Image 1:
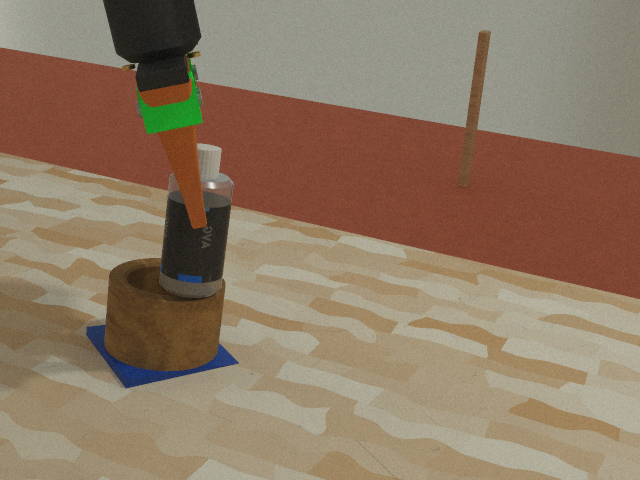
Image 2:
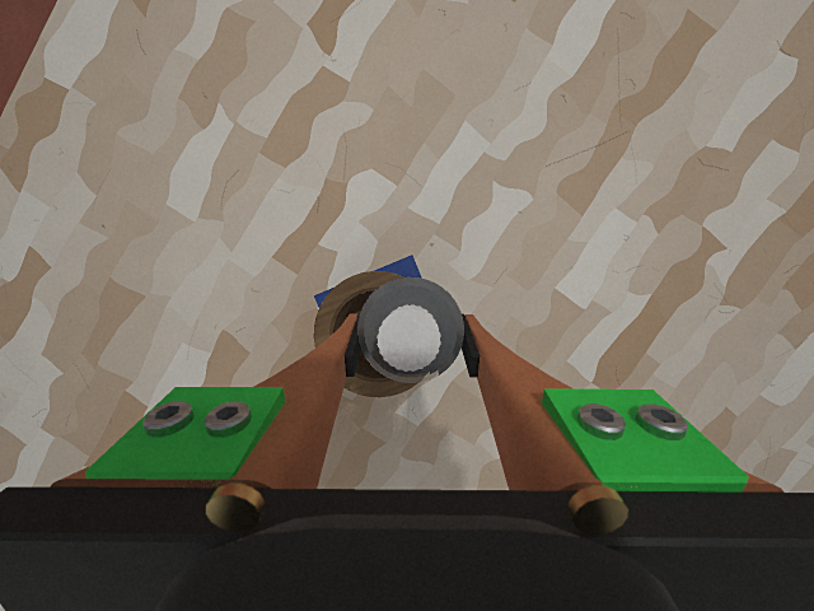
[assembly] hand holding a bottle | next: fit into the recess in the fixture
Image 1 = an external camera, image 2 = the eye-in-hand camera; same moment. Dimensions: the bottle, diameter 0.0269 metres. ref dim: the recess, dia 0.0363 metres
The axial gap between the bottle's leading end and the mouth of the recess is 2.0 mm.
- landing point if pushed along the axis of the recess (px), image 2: (413, 312)
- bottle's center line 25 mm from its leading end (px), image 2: (412, 320)
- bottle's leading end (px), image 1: (189, 288)
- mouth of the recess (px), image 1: (168, 278)
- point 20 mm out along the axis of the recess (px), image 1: (172, 236)
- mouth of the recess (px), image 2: (377, 335)
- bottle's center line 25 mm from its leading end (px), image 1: (195, 233)
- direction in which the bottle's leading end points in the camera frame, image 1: [-0.15, 0.95, 0.28]
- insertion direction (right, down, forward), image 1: [-0.14, 0.94, 0.31]

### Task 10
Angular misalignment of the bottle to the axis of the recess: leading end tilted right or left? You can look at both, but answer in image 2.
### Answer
right

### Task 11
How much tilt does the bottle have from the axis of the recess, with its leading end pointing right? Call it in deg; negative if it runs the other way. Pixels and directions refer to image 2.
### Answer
2
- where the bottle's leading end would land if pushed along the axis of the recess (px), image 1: (189, 292)

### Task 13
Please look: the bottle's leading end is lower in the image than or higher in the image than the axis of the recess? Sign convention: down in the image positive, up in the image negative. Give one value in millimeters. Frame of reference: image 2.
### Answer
-9.1

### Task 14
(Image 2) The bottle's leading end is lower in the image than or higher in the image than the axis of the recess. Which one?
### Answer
higher
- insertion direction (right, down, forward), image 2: [0.01, -0.07, 1.00]
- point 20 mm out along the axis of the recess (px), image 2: (371, 344)
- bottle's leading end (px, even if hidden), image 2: (413, 313)
